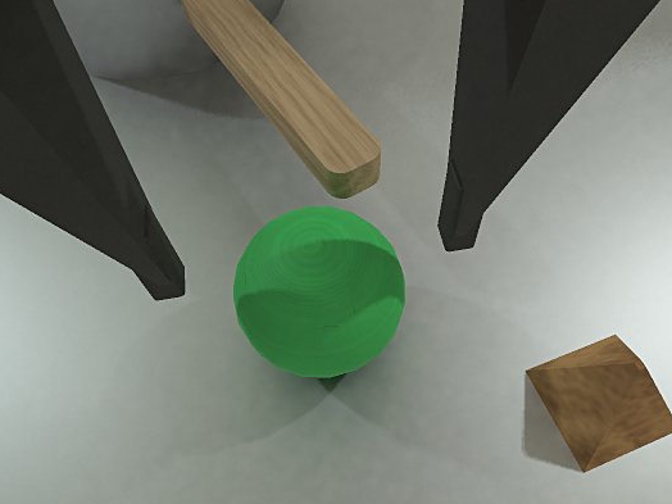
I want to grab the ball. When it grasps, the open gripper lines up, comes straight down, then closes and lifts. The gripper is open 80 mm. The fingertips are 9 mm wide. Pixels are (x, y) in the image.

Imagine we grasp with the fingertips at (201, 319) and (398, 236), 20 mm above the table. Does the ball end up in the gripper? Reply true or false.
true
